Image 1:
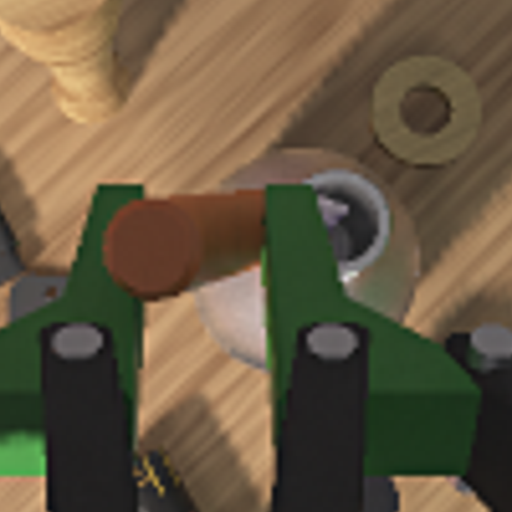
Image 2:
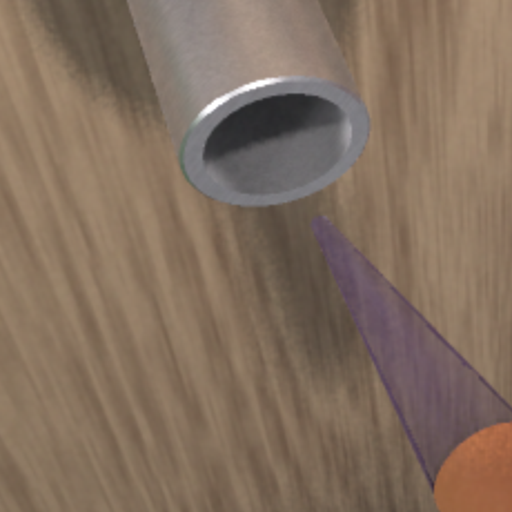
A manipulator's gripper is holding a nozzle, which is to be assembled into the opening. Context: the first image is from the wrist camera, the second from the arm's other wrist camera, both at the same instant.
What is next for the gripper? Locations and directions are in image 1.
Tilt the nozzle's back end 16° to the right and 10° toward the top of the picture, pivoting on its tip. Then push it straight in.
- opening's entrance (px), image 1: (338, 222)
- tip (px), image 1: (342, 209)
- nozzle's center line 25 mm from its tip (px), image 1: (317, 214)
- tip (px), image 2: (319, 223)
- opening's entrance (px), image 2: (279, 145)
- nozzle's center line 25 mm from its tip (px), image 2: (396, 334)
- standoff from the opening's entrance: 13.5 mm
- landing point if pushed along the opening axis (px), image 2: (288, 143)
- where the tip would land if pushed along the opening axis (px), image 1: (334, 218)
